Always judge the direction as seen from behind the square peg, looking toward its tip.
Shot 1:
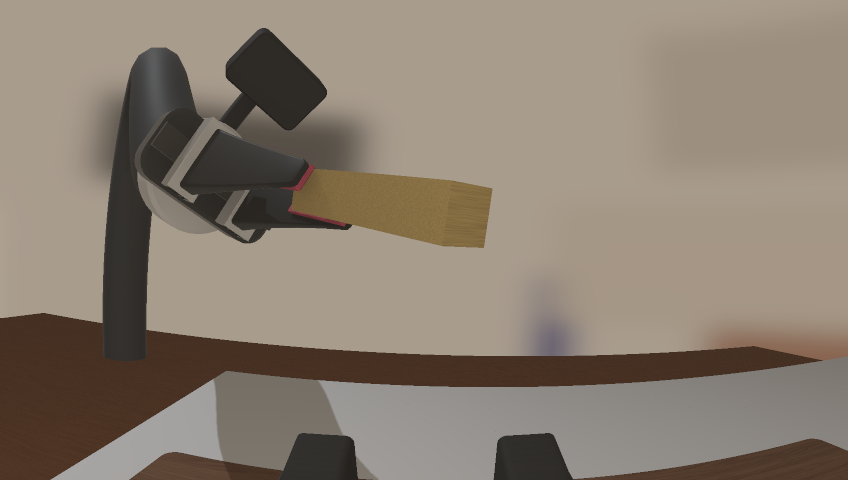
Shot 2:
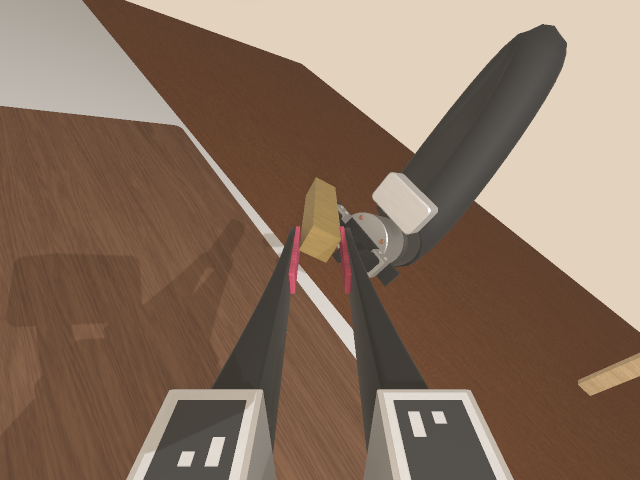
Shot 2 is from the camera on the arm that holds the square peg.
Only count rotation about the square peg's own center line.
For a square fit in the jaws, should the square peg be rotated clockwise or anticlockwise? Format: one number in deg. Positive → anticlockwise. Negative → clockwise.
28
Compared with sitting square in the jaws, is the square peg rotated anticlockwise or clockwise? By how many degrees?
28 deg clockwise
